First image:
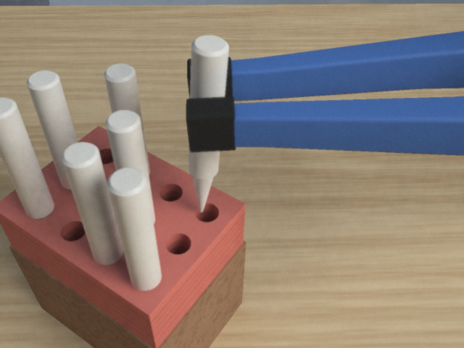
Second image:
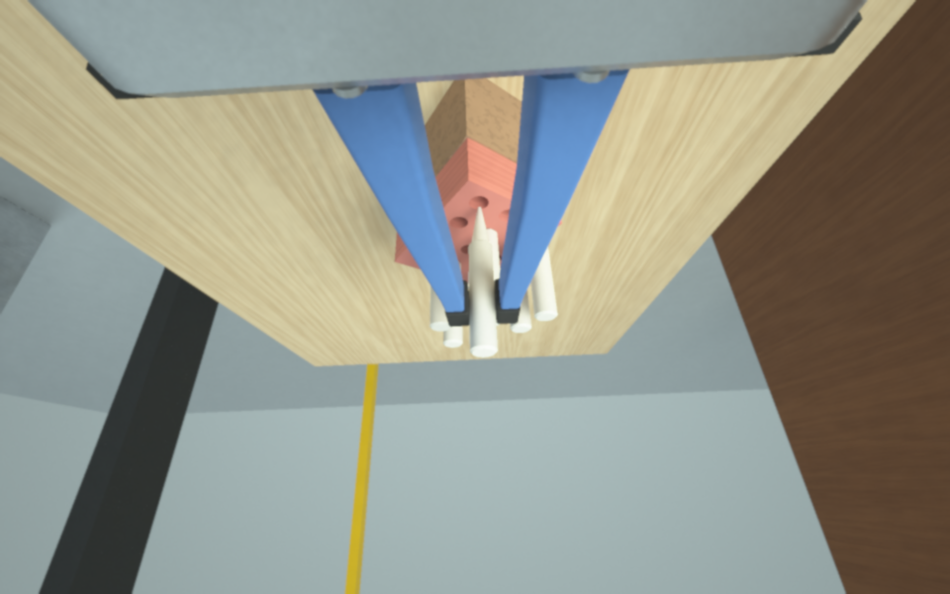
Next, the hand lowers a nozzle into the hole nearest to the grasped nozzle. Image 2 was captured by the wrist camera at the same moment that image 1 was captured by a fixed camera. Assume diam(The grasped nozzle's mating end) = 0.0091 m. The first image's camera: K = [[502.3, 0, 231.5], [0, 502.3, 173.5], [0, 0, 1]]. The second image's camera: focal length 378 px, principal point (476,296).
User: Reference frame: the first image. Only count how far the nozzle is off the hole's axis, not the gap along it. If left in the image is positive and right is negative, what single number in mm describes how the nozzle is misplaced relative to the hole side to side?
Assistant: +2.5 mm

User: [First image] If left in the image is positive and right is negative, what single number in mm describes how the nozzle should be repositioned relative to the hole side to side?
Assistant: -2.5 mm

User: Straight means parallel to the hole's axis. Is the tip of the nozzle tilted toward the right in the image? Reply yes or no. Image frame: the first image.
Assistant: no

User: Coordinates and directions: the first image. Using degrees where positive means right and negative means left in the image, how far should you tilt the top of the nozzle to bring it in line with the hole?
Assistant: -3.5°
